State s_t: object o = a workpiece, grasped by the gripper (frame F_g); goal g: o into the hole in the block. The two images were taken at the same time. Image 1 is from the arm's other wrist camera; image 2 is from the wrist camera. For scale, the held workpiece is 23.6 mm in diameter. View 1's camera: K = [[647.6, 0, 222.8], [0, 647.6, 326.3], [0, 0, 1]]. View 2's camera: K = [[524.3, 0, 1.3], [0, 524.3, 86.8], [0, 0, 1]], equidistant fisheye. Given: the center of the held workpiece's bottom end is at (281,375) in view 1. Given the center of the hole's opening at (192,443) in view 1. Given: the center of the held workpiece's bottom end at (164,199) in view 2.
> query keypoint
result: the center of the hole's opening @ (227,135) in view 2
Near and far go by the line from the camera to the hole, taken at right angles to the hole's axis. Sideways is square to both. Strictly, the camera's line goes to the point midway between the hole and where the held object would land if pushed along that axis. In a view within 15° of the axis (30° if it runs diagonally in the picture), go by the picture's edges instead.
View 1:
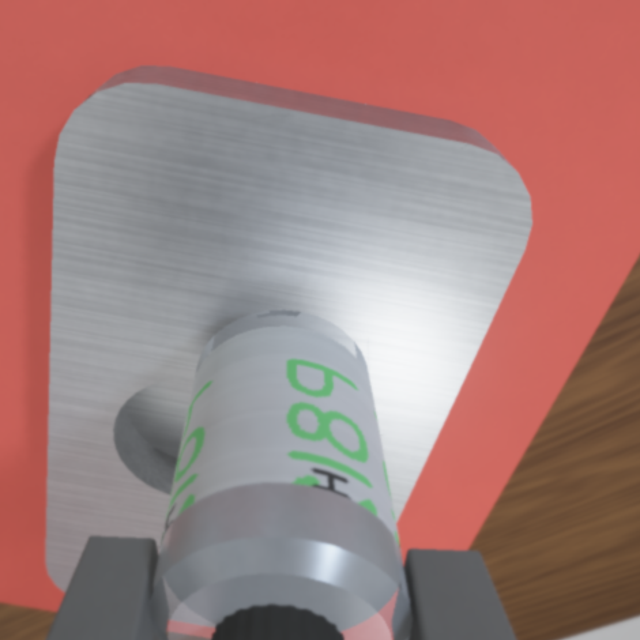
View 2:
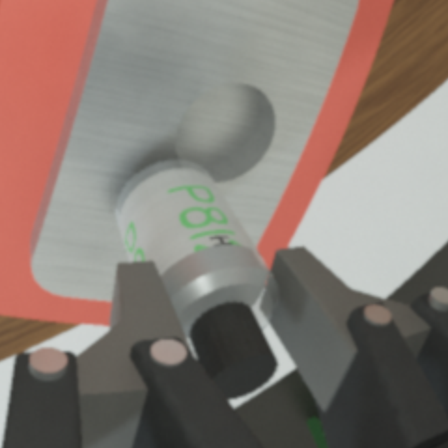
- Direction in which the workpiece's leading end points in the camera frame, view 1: [0.08, -0.54, 0.84]
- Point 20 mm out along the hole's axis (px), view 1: (174,548)
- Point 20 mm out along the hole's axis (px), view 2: (264,180)

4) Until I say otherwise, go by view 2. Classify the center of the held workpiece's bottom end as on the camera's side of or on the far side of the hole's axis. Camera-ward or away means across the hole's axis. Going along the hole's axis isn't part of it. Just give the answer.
Far side

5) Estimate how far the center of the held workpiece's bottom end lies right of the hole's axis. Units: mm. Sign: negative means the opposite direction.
-20.1

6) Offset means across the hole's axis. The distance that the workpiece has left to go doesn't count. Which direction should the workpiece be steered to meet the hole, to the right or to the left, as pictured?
It should be steered to the right.
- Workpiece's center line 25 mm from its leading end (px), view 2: (197,271)

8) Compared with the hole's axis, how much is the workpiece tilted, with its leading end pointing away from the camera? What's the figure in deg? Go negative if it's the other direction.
0
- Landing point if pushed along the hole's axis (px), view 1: (281,365)
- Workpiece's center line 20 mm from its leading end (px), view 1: (280,481)
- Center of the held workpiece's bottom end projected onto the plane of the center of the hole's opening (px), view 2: (161,194)
